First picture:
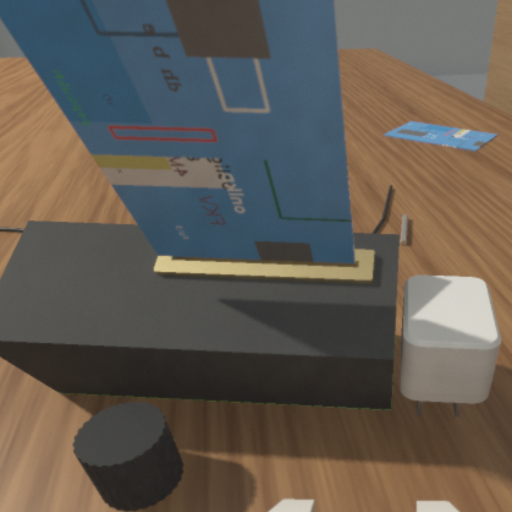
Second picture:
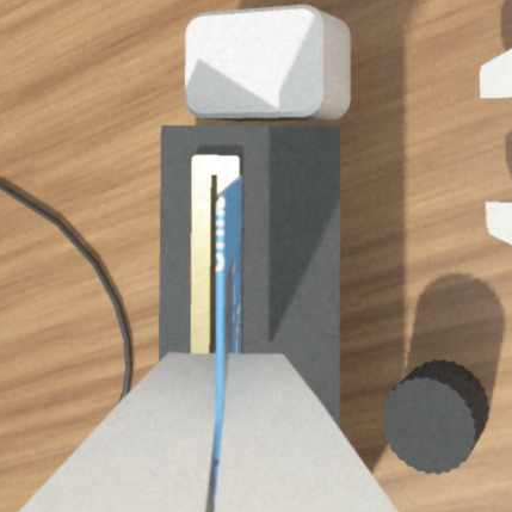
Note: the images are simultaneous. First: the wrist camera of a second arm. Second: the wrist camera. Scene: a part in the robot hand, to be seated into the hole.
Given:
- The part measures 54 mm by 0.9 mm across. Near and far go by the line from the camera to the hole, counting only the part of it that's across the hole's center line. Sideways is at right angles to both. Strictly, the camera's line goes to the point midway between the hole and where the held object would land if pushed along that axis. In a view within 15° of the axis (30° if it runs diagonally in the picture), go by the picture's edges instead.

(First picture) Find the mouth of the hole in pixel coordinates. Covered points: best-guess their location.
(264, 260)

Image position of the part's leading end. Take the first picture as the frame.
(256, 258)

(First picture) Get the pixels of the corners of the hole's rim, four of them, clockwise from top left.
(173, 253), (358, 261), (358, 267), (171, 260)

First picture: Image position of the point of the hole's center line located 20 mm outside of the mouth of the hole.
(247, 210)

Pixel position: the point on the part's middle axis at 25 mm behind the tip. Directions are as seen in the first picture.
(229, 187)

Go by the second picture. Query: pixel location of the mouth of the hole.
(214, 292)

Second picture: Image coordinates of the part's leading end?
(239, 296)

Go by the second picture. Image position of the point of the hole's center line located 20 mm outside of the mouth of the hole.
(209, 308)

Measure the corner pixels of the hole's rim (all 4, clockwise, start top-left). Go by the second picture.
(210, 174), (220, 174), (218, 412), (208, 412)

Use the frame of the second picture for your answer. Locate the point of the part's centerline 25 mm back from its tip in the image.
(235, 318)

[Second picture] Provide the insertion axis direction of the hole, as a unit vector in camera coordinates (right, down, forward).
[0.02, 0.04, 1.00]

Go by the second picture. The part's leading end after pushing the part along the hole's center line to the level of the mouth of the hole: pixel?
(240, 290)

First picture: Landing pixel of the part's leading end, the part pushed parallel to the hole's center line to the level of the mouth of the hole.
(263, 277)

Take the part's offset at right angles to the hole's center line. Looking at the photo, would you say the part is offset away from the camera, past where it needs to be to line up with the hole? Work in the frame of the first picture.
No
